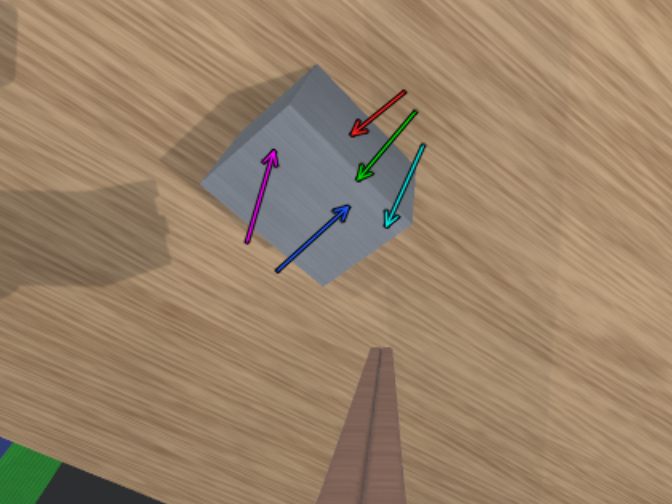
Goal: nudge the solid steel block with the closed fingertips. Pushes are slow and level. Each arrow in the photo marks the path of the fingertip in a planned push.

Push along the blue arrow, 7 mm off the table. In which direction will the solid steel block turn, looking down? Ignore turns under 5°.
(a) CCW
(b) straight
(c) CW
a
